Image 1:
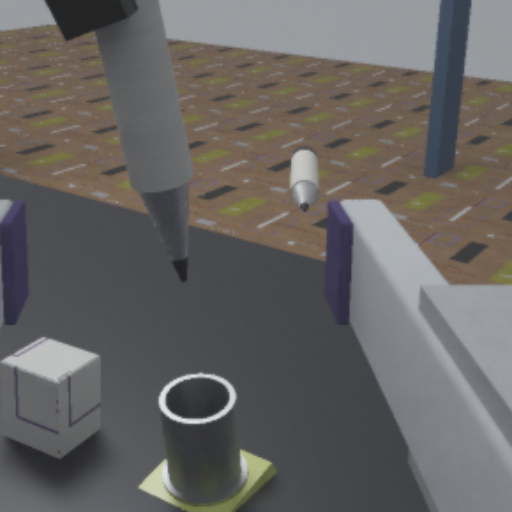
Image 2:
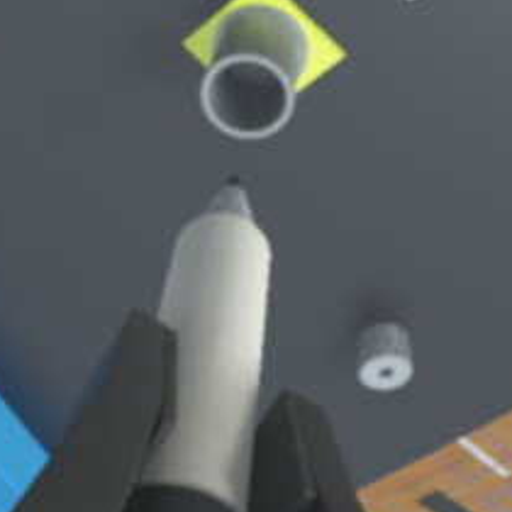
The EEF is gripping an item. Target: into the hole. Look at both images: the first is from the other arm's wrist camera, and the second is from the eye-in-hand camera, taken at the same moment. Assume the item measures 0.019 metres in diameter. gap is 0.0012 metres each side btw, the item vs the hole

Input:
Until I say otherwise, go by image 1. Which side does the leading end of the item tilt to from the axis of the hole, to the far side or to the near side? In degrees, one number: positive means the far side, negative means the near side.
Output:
-2
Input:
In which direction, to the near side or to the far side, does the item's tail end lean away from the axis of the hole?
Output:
far side
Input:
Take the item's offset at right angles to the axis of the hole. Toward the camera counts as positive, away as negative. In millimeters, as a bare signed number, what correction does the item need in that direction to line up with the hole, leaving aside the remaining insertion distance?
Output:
2.0
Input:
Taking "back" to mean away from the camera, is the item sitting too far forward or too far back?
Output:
too far back
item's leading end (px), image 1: (184, 280)
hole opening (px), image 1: (197, 397)
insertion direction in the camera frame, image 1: [0.09, 0.90, 0.42]
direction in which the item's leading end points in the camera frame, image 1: [0.19, 0.90, 0.38]
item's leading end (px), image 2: (234, 179)
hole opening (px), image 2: (247, 97)
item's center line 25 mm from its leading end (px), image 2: (226, 231)
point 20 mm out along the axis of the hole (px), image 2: (238, 131)
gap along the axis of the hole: 43.7 mm
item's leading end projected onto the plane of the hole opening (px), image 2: (255, 97)
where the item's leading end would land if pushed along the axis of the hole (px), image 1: (195, 393)
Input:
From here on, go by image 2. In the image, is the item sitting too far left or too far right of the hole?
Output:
Right
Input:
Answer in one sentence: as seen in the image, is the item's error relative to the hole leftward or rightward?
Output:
Its error is rightward.
